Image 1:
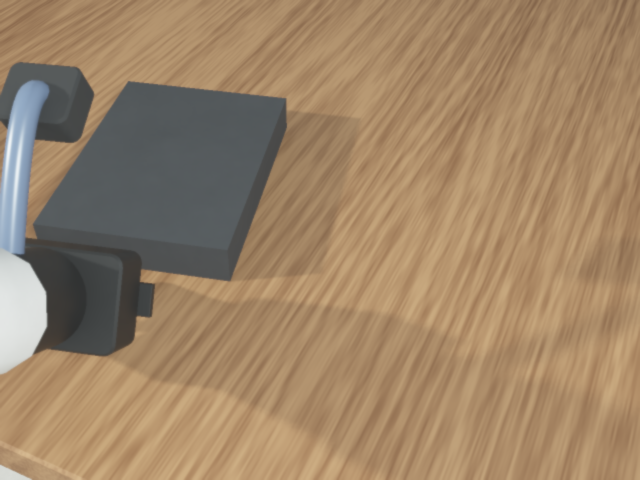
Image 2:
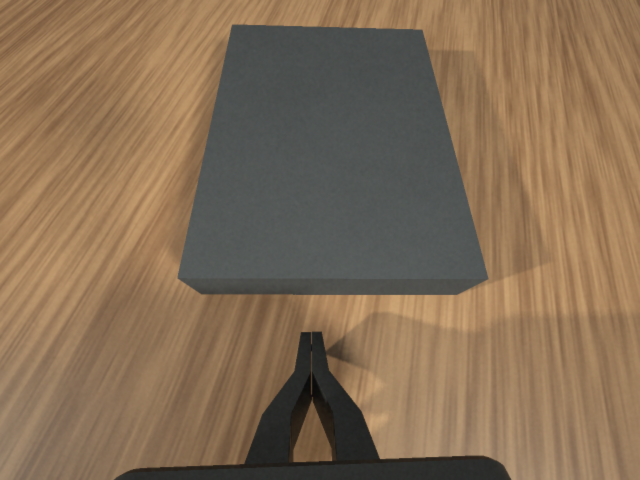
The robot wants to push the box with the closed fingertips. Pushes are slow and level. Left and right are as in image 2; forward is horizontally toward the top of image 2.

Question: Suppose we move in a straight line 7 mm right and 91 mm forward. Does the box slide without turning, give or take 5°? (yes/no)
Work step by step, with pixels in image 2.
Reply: The push goes from (311, 346) to (325, 185).
In image 2, it goes mostly up.
The center of mass is at (329, 141).
The push's line passes through the center of mass.
Pushing up, through the center of mass, slides it with almost no turn.
Answer: yes

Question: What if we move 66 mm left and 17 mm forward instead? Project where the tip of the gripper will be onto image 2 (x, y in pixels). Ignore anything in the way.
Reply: (176, 308)

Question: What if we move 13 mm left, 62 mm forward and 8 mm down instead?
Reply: (290, 234)
